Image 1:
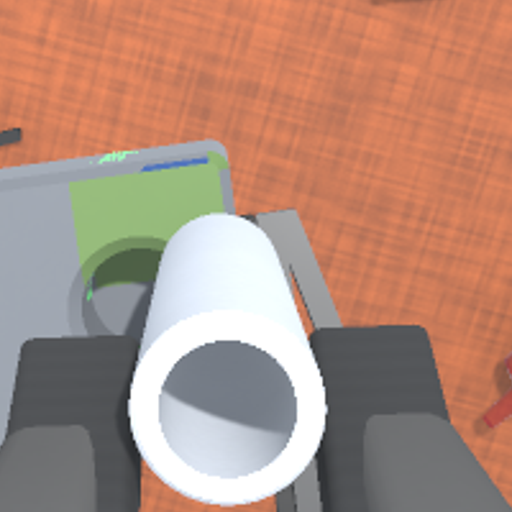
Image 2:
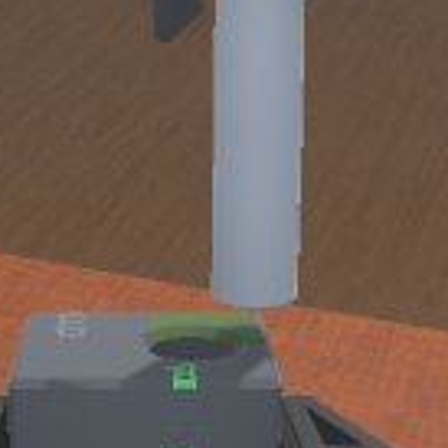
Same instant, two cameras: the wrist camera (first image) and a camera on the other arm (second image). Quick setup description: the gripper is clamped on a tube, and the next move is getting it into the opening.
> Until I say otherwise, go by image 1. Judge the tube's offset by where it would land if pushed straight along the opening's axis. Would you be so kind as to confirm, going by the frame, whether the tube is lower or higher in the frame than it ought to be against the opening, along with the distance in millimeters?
Higher, 4.7 mm

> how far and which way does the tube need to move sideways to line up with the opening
8.6 mm left

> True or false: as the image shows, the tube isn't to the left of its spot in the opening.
True
